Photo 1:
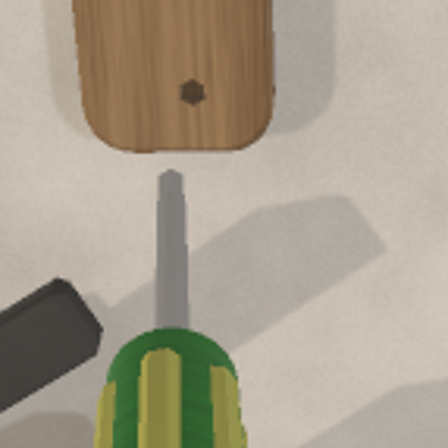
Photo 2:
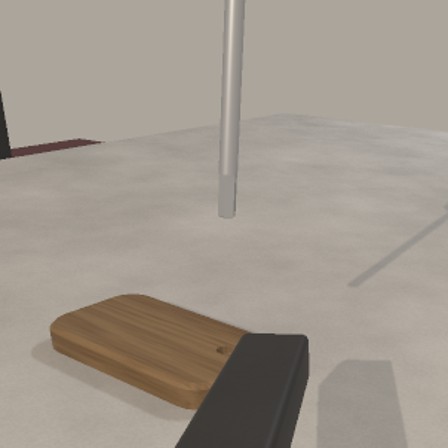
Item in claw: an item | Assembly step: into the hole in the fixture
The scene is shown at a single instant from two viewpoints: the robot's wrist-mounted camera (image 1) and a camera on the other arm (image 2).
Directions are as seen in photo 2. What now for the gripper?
Tilt the item's tail end 4° left and 4° to the near side, pivoting on its leading end. Move the item 1.5 mm left and 1.7 mm to the far side. Then guide it straight in.
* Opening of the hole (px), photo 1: x=192, y=92
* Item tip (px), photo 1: x=171, y=181
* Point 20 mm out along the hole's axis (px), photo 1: x=181, y=131
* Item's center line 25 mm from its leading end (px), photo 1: x=171, y=244
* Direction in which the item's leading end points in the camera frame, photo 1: [-0.07, -0.55, 0.83]
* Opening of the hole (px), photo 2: x=224, y=349
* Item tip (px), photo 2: x=226, y=216
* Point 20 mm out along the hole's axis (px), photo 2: x=222, y=279
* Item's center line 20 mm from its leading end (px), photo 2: x=229, y=129
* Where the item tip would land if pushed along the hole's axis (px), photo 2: x=230, y=352
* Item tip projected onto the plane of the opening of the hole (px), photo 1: x=192, y=105
